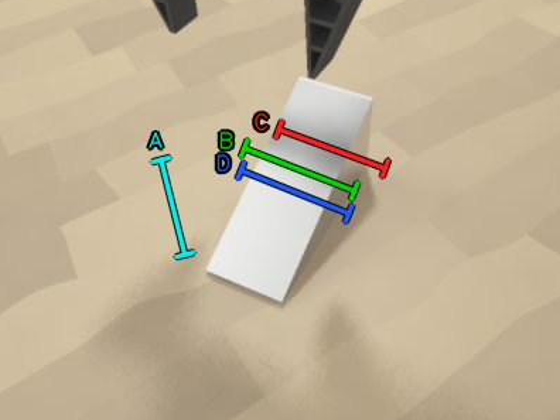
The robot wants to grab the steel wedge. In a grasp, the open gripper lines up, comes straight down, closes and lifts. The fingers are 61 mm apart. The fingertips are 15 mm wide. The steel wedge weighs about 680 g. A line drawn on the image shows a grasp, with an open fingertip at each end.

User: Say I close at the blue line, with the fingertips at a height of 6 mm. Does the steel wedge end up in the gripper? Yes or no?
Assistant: Yes
